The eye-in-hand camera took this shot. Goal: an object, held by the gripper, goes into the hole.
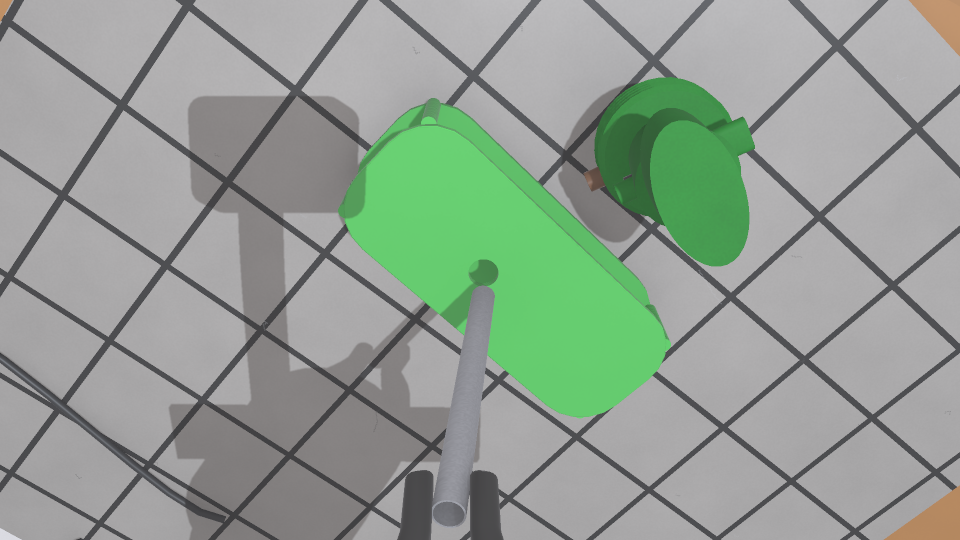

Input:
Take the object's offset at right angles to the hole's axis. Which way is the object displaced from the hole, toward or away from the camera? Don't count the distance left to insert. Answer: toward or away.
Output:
away
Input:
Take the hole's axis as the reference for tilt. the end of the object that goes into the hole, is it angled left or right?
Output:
right
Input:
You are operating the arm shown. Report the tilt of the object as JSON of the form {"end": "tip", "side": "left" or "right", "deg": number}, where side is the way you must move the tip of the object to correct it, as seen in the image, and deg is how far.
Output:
{"end": "tip", "side": "left", "deg": 4}
